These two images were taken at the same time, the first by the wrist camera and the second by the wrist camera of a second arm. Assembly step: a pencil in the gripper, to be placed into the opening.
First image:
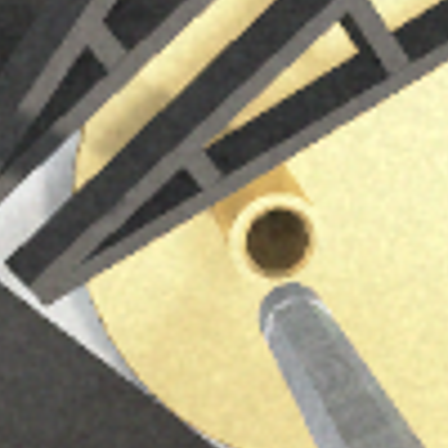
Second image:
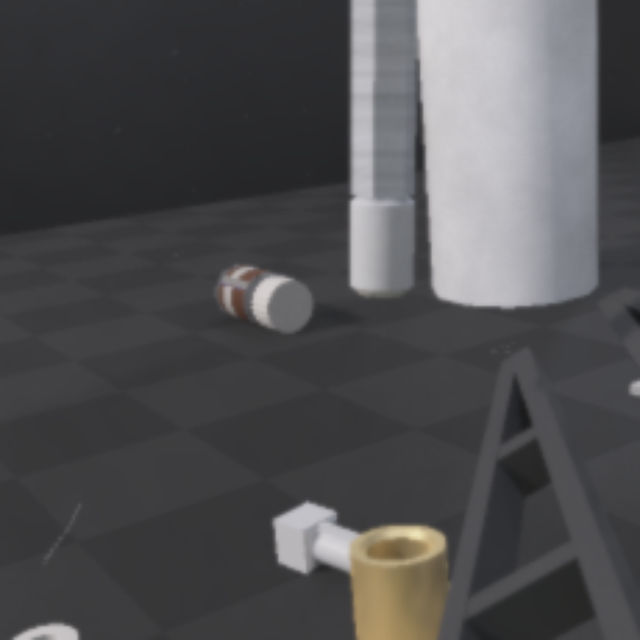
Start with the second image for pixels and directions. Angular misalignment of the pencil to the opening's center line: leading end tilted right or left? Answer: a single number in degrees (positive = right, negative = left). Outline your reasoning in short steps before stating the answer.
Leading end at [382, 292]
30 mm back along its center line: [384, 54]
If it were straight, that would be at [362, 55]
The difference has a component of 21.6 px right
At about 8.07 px/mm, that's 21.6 / 8.07 = 2.7 mm
Its back end leans asin(2.7 / 30) = 5° that way, so its leading end points left
So: -5

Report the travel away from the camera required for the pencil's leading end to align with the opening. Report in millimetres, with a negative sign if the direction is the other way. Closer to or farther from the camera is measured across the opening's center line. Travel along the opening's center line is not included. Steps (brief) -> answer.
The second image: leading end at [382, 292], opening at [397, 544]
The first image: leading end at [290, 314], opening at [277, 241]
Let g be the gap along the axis, d the offset away from the second image's camera, and s the offset to the right in the second image
s ≈ 0.7 mm
In the second image it looks 32.3 mm out along the axis: 0.92 g + 0.4 d = 32.3
In the first image it looks -2.7 mm across the axis (right is positive): -0.97 d - 0.25 s = -2.7
Solving: g = 34.0 mm, d = 2.6 mm
So: -2.6

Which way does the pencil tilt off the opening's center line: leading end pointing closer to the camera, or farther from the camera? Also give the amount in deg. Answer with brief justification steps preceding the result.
If it were straight, the pencil would be seen about 81° from end-on
It's seen about 79° from end-on
Its back end leans 81 - 79 = 2° closer to the camera, so its leading end points farther from the camera
So: 2° farther

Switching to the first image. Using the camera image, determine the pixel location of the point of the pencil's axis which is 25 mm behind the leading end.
[312, 351]

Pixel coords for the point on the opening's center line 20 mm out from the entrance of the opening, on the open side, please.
[296, 276]

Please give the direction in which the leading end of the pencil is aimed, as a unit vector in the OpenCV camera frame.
[0.02, -0.26, 0.96]

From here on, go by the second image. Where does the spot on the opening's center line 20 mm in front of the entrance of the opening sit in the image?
[385, 401]

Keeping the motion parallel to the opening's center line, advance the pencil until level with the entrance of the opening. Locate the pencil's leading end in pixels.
[401, 536]

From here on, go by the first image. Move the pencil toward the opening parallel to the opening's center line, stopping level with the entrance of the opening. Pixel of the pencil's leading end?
[259, 251]
